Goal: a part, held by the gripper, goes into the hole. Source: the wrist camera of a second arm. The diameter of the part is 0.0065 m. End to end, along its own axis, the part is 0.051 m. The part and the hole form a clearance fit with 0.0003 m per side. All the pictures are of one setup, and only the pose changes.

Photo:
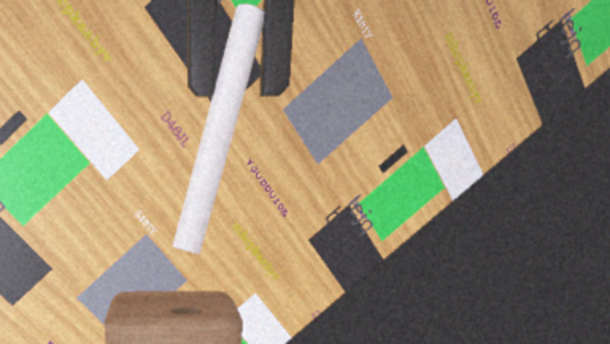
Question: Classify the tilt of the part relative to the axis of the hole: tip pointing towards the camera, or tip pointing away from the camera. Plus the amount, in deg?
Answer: 9° towards
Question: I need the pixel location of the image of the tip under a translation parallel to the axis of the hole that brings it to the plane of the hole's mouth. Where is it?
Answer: (185,305)

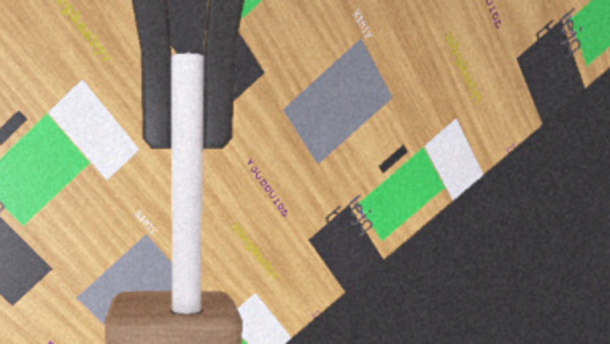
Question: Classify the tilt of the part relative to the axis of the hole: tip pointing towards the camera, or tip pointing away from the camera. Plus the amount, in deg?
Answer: 0°
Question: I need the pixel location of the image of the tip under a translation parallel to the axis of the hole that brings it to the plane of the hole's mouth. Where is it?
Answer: (186,310)

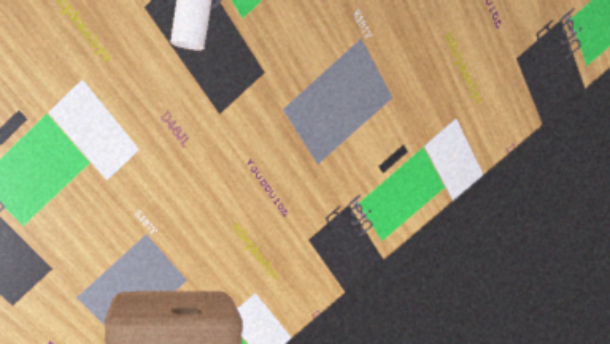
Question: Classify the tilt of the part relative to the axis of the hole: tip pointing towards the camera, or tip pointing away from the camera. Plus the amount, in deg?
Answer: 1° towards
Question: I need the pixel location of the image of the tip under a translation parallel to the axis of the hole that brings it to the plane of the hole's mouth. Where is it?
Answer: (186,313)
